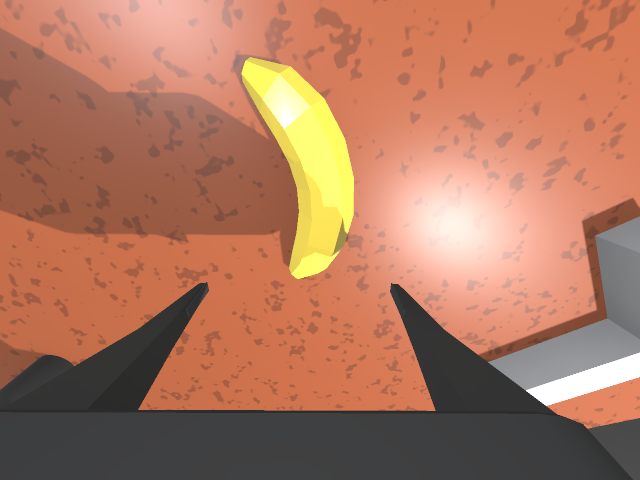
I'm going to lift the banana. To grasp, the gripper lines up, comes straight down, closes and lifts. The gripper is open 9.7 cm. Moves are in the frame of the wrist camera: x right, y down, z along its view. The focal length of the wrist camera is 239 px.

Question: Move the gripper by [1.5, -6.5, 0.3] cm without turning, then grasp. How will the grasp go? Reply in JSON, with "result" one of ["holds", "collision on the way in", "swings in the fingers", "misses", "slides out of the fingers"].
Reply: {"result": "holds"}

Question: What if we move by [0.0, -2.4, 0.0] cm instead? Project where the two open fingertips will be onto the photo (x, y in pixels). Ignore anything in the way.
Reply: [208, 241] and [390, 242]

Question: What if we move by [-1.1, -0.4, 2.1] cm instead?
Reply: [205, 272] and [362, 273]

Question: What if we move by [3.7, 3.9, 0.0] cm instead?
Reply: [277, 359] and [459, 360]

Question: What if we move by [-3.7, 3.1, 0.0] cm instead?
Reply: [139, 344] and [321, 345]

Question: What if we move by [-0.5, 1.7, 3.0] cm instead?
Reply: [221, 303] and [369, 304]

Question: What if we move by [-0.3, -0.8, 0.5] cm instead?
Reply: [207, 269] and [382, 271]
